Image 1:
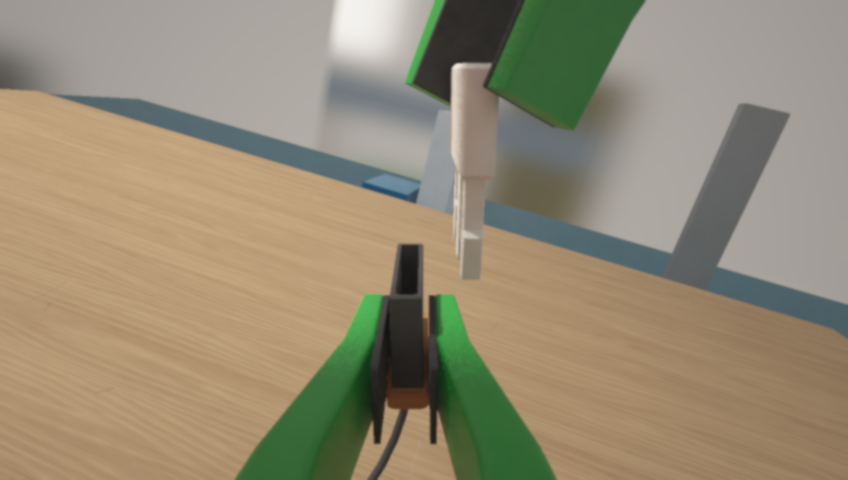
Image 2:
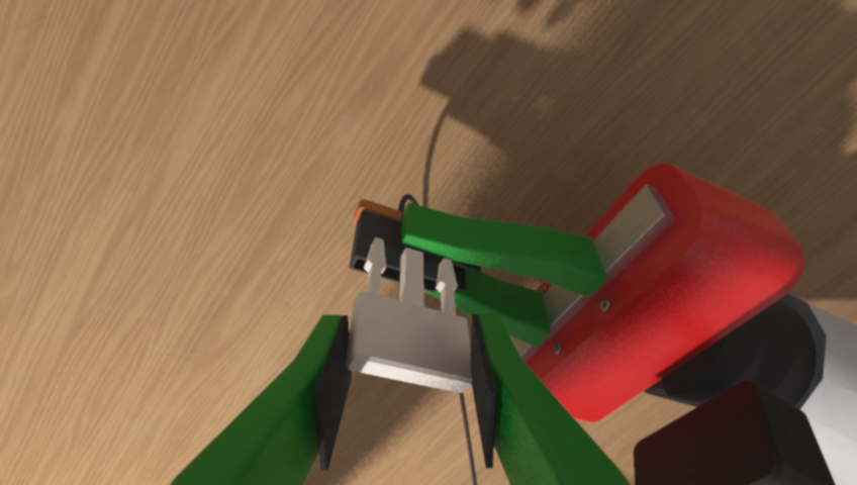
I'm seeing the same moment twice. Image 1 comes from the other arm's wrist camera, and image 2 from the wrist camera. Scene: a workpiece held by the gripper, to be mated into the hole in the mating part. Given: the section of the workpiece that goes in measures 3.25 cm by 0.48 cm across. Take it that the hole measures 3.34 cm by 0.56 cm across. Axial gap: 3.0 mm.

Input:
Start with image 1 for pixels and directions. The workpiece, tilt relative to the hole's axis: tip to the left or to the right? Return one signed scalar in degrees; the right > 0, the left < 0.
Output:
0
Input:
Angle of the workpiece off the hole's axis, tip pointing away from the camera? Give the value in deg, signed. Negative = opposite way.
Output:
0
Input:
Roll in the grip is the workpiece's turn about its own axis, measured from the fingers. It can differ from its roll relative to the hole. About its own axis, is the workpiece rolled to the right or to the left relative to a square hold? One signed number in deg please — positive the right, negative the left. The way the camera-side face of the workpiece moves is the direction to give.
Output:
-24
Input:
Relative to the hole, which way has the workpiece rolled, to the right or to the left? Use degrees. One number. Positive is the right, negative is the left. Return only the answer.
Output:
0
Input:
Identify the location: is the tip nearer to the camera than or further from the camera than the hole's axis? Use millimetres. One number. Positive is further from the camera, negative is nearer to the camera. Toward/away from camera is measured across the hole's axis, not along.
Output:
0.7
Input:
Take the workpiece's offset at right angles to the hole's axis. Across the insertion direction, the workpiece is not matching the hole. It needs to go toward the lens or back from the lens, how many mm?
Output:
Toward the lens, 0.7 mm.
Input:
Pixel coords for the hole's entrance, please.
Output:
(408, 266)
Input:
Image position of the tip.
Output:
(465, 256)
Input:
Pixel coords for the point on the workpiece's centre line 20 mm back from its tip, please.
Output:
(468, 184)
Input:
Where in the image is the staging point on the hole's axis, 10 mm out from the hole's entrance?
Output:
(408, 232)
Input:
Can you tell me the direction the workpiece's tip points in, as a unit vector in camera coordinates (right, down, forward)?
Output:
[0.00, 0.93, 0.36]
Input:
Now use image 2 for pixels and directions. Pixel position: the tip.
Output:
(412, 253)
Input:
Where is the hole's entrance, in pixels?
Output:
(397, 275)
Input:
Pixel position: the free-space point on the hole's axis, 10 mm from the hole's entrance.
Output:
(395, 295)
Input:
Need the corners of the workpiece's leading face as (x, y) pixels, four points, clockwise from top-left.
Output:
(375, 237), (452, 260), (446, 268), (370, 246)
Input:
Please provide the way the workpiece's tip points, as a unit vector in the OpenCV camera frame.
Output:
[-0.02, -0.68, 0.74]
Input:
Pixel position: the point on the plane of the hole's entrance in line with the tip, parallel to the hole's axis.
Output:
(412, 247)
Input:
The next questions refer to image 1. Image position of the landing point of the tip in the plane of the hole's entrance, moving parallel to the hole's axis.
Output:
(465, 266)
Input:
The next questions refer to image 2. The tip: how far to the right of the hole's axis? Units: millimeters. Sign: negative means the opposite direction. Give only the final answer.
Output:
5.2
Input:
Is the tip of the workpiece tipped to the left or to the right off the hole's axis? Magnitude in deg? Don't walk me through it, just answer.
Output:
1° left
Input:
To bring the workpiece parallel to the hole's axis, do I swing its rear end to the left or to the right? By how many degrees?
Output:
1° left
